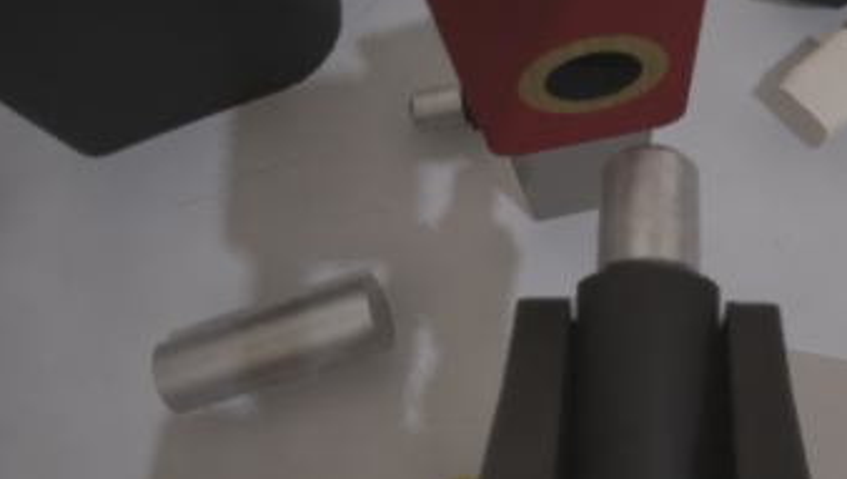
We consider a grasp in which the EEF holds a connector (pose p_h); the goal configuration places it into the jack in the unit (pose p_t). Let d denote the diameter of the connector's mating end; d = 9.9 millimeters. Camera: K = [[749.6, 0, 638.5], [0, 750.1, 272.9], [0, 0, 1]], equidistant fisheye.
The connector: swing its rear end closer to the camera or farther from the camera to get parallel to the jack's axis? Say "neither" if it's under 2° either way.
farther
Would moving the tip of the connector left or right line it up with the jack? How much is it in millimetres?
left, 4 mm
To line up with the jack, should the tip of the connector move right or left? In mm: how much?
left, 4 mm
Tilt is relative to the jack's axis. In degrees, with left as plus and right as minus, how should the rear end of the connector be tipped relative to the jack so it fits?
-13.0°
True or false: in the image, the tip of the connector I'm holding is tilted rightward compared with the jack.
True
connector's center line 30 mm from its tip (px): (644, 462)
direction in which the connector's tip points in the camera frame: [0.02, -0.94, 0.35]
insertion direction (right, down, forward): [-0.21, -0.95, 0.22]
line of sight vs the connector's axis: 60.9°
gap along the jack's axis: 11 mm
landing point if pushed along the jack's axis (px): (628, 71)
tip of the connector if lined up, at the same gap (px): (614, 167)
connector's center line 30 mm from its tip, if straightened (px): (719, 456)
